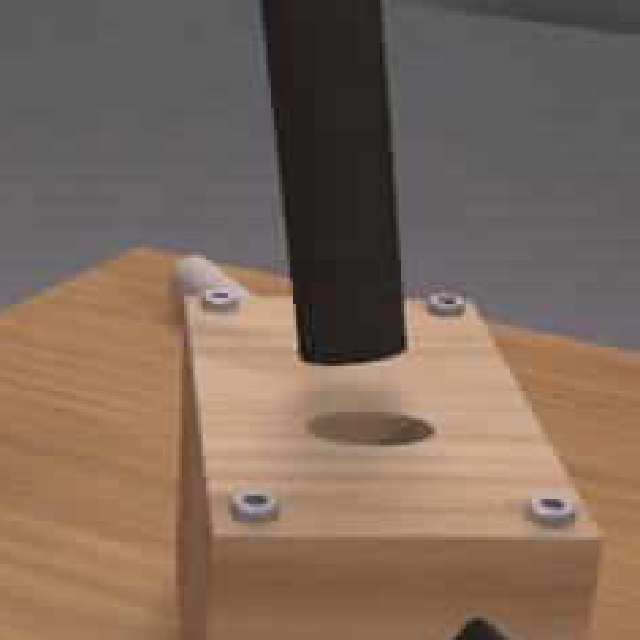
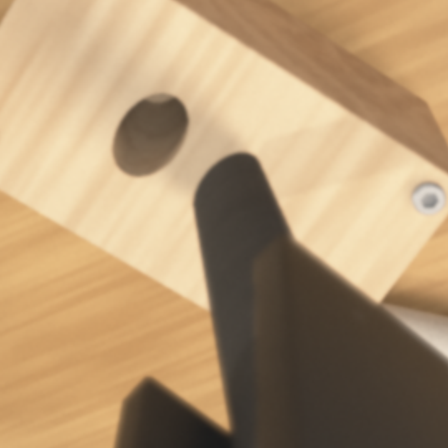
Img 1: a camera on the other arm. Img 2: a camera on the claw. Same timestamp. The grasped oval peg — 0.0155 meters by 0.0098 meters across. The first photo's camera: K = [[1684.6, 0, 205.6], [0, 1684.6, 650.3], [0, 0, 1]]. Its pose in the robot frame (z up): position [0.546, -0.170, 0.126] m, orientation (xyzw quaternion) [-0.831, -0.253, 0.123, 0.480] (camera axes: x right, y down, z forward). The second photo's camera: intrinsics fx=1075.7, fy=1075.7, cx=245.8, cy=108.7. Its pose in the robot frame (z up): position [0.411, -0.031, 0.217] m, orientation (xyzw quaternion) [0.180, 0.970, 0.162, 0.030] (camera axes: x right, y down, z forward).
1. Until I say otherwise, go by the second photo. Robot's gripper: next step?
Swing the grasped oval peg's rear end 4° left and 9° to the far side, pivoting on its tip. Roll it 7° counterclockwise, as seen from its rear end. Move the grasped oval peg 15.0 mm left and 6.2 mm to the near side. Then slide it straight in.
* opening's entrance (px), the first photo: (370, 428)
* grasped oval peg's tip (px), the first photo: (352, 352)
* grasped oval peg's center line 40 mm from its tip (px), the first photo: (326, 67)
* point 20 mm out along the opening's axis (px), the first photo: (383, 287)
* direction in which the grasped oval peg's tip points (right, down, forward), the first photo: [0.13, 0.85, 0.51]
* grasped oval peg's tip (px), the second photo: (227, 188)
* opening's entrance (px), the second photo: (150, 135)
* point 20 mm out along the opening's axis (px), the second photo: (139, 178)
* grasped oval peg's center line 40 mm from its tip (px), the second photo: (249, 262)
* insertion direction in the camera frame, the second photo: [0.00, -0.32, 0.95]
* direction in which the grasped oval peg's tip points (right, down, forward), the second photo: [-0.10, -0.19, 0.98]
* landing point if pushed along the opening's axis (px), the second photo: (227, 178)
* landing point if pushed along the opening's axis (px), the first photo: (350, 384)
